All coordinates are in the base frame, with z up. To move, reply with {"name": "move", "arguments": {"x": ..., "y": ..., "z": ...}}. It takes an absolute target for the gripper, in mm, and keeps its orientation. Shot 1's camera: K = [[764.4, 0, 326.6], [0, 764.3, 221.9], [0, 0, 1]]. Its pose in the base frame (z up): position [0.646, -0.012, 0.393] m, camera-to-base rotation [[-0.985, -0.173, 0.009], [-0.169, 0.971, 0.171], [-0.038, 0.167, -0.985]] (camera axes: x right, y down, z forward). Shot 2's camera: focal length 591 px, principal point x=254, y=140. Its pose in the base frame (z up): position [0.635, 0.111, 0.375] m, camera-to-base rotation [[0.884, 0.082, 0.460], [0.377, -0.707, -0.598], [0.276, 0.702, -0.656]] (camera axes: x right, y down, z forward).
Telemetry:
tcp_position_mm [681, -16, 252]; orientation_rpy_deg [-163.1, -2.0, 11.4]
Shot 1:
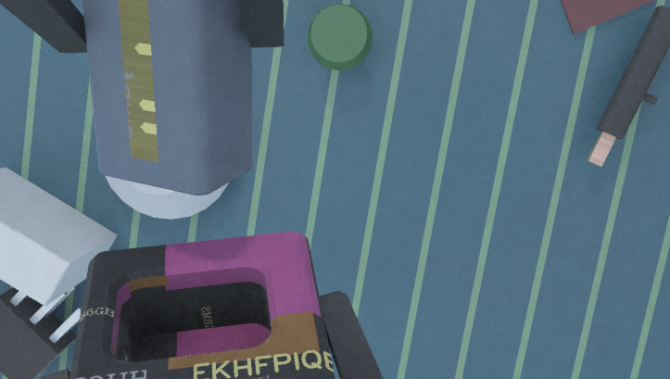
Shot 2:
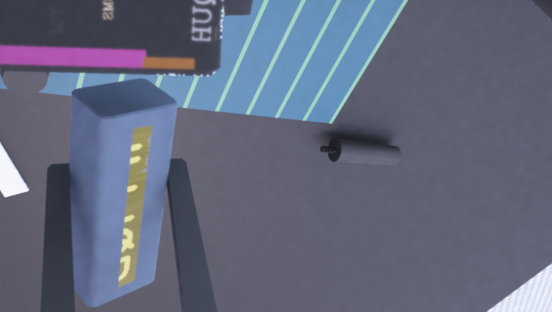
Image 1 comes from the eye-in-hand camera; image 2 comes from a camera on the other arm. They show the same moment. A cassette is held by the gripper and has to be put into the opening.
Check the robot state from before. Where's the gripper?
[681, -16, 252]
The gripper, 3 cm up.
{"name": "move", "arguments": {"x": 681, "y": -16, "z": 282}}
